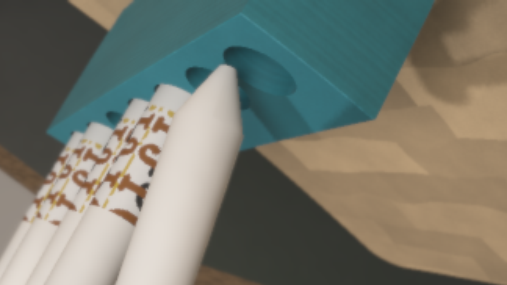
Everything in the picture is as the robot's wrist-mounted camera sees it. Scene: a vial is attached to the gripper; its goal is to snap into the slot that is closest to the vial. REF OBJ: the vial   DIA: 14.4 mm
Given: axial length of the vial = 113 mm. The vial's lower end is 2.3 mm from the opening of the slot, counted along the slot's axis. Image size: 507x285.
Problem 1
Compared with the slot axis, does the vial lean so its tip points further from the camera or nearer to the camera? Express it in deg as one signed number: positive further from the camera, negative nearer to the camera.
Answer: -6.3

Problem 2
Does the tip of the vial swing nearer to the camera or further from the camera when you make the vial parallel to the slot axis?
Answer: further

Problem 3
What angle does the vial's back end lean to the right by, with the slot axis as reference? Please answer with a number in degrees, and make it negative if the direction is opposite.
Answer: 10.5

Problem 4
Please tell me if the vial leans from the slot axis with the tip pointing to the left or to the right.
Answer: left
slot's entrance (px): [259, 71]
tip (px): [228, 68]
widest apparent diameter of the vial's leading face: 18 px
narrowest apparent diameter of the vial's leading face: 5 px
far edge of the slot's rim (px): [250, 85]
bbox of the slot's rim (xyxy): [223, 46, 296, 95]
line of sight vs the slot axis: 64.6°
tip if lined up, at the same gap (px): [254, 80]
